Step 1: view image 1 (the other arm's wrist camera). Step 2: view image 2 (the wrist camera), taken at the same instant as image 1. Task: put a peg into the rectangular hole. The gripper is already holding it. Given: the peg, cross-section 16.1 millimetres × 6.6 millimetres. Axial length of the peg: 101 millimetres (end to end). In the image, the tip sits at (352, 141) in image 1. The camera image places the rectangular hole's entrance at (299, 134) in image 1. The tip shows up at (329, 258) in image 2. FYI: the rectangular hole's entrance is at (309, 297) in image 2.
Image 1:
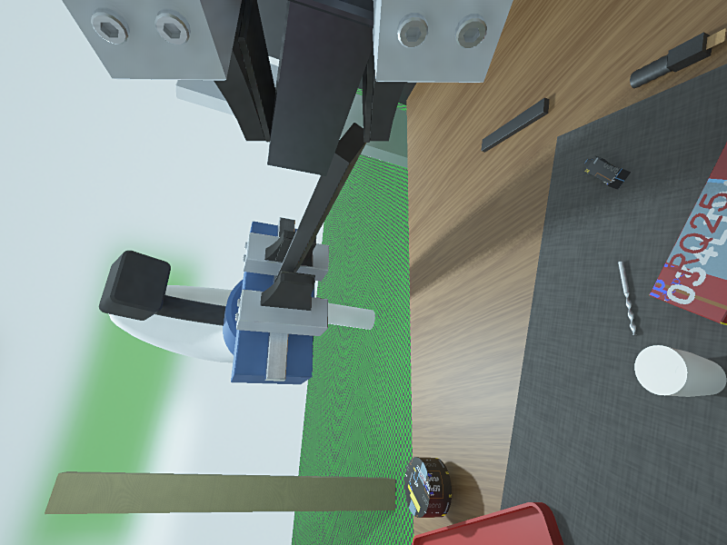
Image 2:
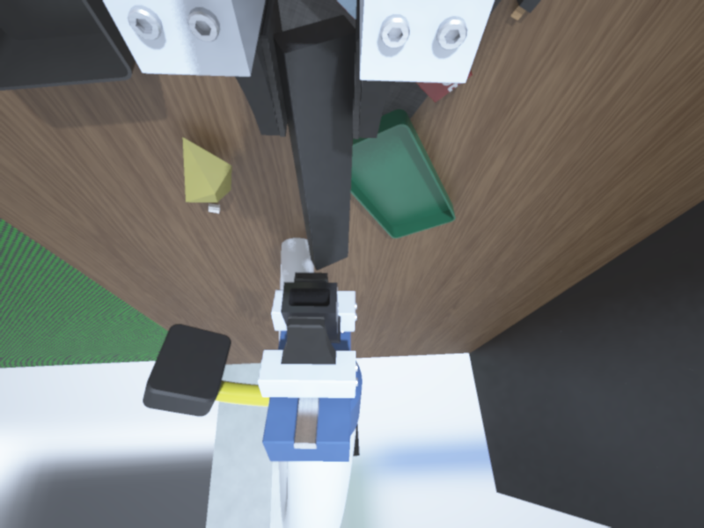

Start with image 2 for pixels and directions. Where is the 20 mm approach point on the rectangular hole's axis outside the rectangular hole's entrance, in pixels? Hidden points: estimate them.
(305, 277)
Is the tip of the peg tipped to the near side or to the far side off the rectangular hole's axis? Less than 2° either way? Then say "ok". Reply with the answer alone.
far side
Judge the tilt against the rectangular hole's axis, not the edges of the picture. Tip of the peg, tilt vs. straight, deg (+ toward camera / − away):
-3.2°
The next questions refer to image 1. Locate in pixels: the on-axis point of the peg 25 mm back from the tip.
(328, 190)
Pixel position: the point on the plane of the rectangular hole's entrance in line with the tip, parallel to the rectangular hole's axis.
(358, 126)
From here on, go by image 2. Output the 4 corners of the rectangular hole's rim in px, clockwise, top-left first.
(290, 288), (330, 288), (329, 306), (288, 306)
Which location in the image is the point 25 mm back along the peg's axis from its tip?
(327, 229)
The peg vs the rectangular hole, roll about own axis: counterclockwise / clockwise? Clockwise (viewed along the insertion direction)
counterclockwise
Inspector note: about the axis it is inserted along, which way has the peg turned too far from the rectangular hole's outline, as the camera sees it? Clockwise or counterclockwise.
counterclockwise
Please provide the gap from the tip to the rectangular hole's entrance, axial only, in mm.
6.4
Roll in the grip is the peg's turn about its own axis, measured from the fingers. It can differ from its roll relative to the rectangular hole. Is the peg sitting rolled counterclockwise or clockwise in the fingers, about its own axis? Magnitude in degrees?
27.7° counterclockwise
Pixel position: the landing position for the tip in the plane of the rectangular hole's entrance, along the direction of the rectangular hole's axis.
(329, 264)
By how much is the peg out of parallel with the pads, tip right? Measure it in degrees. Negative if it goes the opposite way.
0.0
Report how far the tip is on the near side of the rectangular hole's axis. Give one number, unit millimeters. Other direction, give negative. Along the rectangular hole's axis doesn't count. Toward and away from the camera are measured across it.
-15.2
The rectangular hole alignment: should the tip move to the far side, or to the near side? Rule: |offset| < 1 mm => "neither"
near side
